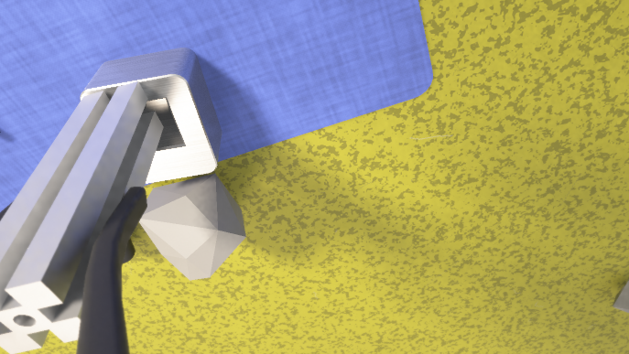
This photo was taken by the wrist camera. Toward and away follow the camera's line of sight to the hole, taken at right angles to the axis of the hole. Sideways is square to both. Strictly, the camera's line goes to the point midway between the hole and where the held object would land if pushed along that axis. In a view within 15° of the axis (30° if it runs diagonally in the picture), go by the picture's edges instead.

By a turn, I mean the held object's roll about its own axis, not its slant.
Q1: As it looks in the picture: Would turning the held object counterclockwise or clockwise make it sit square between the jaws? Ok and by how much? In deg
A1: Clockwise, 16°

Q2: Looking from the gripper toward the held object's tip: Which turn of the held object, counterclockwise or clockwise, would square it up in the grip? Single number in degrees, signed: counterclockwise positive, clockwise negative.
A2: -16

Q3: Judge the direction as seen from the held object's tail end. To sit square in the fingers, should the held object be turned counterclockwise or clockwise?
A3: Clockwise
